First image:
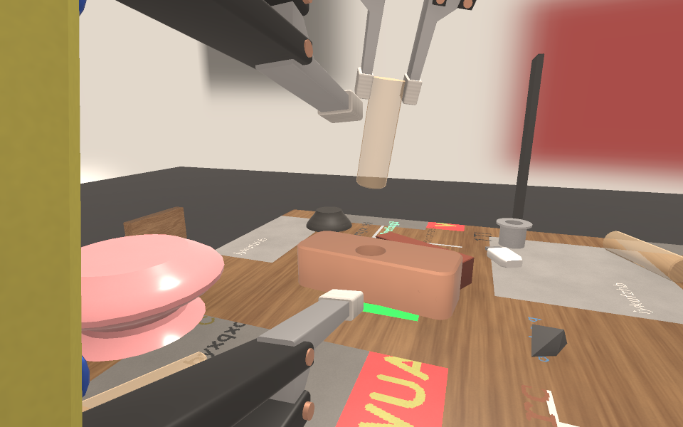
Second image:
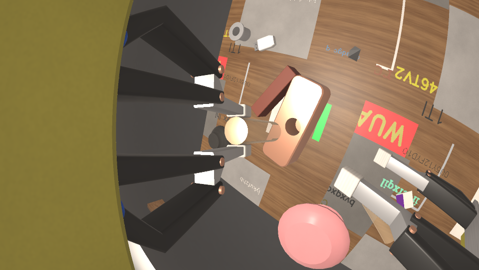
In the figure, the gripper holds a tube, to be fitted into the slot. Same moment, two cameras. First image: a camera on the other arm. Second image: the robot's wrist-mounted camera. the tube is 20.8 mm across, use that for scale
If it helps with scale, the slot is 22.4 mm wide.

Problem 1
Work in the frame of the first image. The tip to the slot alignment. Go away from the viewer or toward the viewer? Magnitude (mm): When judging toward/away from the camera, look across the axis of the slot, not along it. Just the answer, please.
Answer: 0.7 mm away
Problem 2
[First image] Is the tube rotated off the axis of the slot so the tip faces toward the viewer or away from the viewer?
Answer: away
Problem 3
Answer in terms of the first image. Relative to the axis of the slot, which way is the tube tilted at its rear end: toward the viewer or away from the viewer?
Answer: toward
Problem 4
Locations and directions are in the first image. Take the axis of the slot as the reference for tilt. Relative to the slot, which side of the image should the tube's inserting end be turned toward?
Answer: Right
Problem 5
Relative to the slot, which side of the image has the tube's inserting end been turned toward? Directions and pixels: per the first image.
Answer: Left
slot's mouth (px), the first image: x=370, y=250
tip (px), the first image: x=370, y=183
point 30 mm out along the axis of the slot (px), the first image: x=371, y=210
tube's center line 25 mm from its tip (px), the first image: x=376, y=148
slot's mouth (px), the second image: x=292, y=126
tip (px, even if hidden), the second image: x=272, y=131
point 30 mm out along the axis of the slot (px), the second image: x=280, y=129
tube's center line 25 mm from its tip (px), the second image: x=261, y=131
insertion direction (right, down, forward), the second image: [0.67, -0.12, 0.73]
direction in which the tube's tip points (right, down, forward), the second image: [0.54, -0.01, 0.84]
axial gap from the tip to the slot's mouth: 49.3 mm
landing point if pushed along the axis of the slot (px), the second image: x=293, y=127
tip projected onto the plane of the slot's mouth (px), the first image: x=369, y=250
